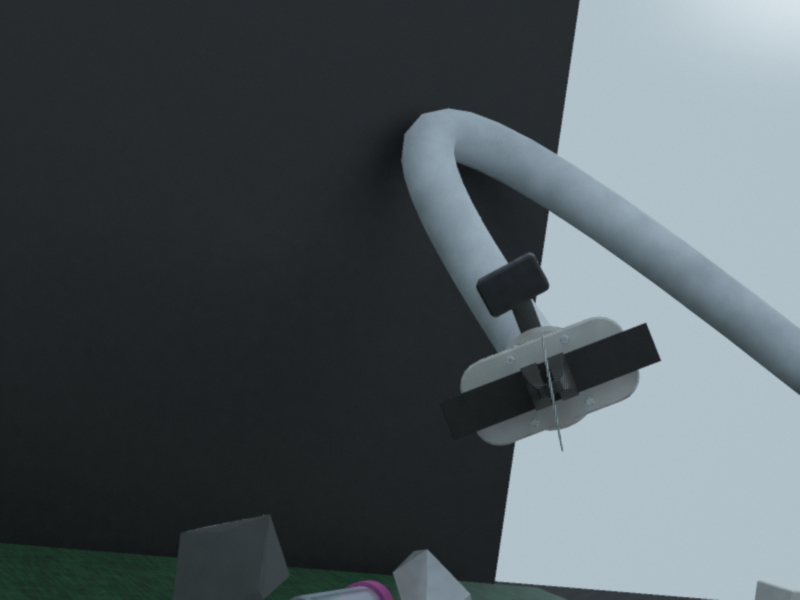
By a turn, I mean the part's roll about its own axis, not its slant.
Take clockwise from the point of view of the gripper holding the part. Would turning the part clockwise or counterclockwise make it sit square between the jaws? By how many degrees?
11° clockwise
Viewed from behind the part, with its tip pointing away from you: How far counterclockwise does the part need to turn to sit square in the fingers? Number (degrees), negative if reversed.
-11
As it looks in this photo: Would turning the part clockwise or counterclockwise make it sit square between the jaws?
counterclockwise
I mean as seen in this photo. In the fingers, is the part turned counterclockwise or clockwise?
clockwise
